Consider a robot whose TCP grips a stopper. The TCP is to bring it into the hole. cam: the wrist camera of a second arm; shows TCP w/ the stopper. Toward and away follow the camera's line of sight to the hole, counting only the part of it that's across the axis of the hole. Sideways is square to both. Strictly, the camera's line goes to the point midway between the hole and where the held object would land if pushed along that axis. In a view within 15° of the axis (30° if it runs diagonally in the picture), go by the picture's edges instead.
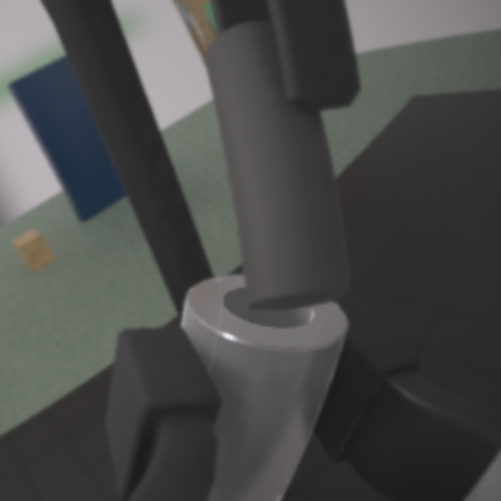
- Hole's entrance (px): (268, 305)
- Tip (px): (298, 301)
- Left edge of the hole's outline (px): (223, 296)
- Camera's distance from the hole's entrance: 7.3 cm
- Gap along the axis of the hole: 7 mm
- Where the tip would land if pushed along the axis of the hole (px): (286, 351)
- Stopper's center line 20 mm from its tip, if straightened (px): (323, 133)
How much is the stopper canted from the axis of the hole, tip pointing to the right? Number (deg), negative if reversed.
+17.0
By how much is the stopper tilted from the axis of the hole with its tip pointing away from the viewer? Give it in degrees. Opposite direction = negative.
-30.9
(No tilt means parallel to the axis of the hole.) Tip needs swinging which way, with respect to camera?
Away from the camera.
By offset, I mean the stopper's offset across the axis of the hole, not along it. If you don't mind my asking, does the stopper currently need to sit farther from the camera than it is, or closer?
farther
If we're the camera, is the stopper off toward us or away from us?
toward us
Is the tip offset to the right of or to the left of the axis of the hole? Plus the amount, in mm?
4 mm right
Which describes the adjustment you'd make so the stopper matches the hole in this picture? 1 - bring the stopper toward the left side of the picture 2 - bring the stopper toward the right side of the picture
1
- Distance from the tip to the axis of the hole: 14 mm
